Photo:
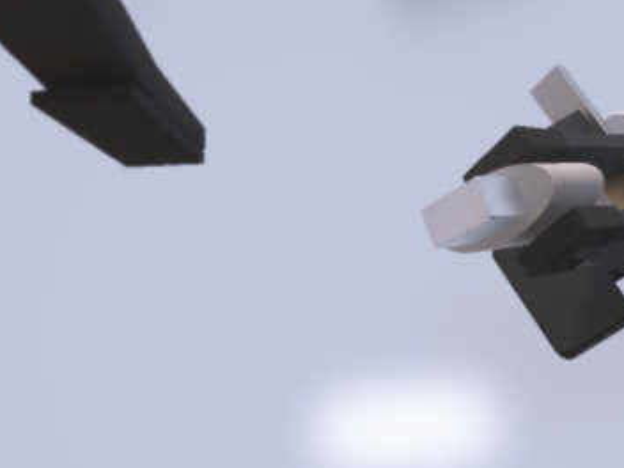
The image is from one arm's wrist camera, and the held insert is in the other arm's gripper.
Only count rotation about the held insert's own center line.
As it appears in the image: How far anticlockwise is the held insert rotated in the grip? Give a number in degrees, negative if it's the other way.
-13.8
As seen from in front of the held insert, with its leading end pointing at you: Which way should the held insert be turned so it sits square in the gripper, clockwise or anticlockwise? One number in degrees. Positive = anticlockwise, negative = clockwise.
+13.8
